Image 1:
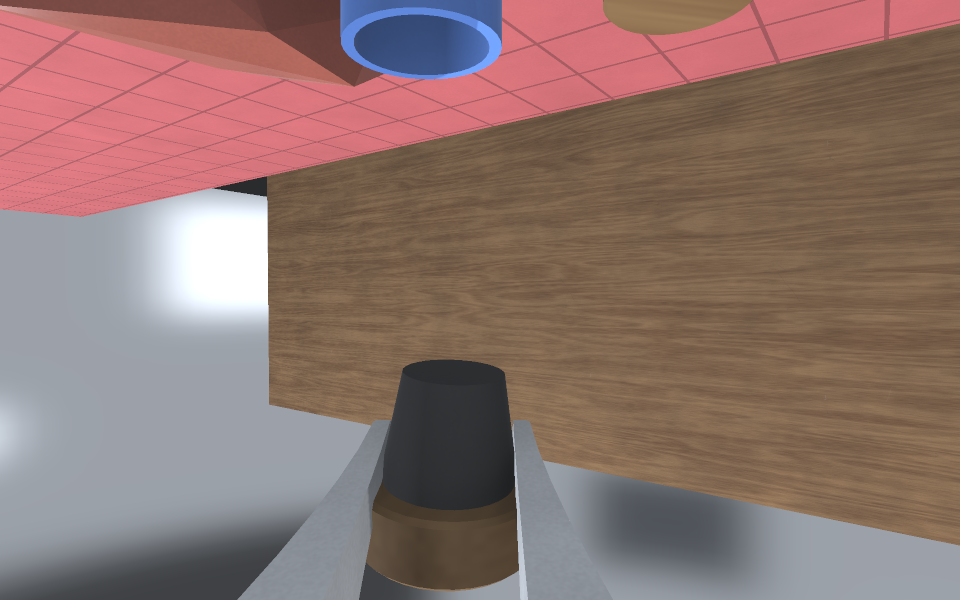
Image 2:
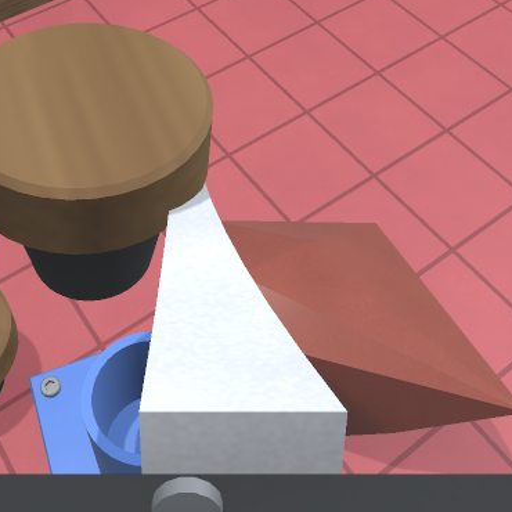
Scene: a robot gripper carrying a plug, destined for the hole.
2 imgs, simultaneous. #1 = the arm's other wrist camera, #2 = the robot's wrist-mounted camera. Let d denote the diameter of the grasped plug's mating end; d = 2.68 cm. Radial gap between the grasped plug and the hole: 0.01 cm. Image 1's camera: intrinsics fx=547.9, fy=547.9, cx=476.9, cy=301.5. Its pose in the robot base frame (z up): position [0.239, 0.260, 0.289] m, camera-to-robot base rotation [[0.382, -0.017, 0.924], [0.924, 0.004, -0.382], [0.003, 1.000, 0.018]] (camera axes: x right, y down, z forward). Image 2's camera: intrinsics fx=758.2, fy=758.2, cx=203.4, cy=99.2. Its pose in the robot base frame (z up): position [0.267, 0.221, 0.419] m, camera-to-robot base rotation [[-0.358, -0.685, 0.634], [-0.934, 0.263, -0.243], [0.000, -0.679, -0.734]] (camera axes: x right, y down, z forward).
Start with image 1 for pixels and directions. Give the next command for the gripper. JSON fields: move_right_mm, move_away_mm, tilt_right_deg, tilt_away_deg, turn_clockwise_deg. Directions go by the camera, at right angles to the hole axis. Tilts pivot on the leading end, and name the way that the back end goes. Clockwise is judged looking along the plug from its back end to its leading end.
{"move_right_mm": -6.1, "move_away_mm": 1.0, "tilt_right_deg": 3, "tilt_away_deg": -6, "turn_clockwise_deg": 0}
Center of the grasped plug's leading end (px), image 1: (453, 371)
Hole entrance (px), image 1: (422, 48)
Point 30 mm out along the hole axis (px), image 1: (423, 197)
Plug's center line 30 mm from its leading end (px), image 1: (447, 511)
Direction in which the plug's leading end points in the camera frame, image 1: [0.05, -0.99, -0.12]
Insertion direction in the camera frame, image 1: [0.00, -1.00, -0.02]
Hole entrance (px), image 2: (148, 394)
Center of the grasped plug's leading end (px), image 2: (93, 249)
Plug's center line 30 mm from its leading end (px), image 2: (85, 124)
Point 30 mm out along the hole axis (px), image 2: (141, 338)
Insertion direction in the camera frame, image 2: [0.00, 0.68, 0.73]
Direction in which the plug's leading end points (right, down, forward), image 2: [-0.06, 0.75, 0.66]
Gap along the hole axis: 65.1 mm
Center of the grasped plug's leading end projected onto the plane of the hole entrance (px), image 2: (122, 396)
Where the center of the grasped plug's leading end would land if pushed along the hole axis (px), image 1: (452, 47)
